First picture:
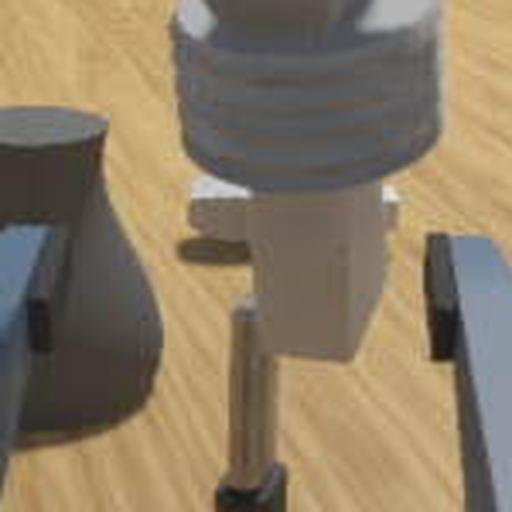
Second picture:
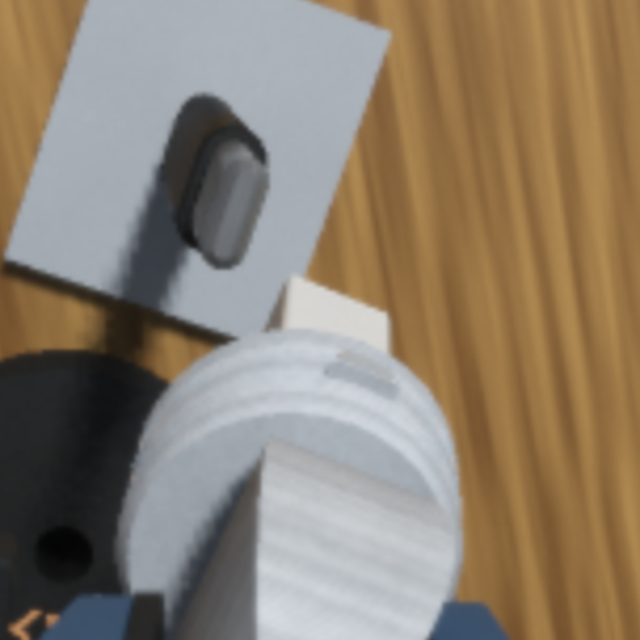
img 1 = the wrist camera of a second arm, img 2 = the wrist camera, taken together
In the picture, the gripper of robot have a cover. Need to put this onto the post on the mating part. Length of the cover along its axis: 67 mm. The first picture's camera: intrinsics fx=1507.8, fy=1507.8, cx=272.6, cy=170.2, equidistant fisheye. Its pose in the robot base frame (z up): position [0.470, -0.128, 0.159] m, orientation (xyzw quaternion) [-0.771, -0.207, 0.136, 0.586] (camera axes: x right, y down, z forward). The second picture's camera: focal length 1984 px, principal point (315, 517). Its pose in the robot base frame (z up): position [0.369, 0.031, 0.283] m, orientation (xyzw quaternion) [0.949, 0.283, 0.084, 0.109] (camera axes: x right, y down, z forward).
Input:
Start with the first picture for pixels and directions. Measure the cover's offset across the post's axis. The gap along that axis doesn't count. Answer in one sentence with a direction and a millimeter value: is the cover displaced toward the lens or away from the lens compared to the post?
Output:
It is displaced 13 mm toward the lens.

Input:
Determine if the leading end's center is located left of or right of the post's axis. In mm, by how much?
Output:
8 mm right

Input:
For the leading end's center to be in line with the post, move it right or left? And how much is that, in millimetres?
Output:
8 mm left

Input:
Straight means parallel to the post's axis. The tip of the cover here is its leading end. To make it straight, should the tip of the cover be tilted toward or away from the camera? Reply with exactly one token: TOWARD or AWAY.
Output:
TOWARD

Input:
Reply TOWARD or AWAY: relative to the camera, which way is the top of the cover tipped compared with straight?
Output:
TOWARD

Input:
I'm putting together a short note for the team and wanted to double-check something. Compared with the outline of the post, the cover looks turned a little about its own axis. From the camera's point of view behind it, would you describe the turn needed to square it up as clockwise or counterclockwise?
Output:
Counterclockwise

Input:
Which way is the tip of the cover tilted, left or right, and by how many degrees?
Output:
Right, 6 degrees
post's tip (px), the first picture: (257, 295)
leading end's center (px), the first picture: (325, 316)
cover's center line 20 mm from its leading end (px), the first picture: (315, 158)
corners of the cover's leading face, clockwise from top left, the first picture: (302, 269), (389, 279), (351, 367), (257, 355)
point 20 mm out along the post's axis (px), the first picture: (262, 133)
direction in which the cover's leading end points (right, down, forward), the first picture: [0.07, 0.87, 0.49]
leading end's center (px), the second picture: (305, 369)
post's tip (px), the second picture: (235, 215)
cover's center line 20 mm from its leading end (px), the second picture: (296, 462)
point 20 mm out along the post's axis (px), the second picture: (249, 240)
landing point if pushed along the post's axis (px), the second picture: (302, 363)
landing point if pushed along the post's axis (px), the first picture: (324, 341)

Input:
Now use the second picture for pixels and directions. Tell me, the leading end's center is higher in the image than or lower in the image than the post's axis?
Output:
lower

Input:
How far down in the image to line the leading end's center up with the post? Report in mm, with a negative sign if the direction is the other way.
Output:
-14
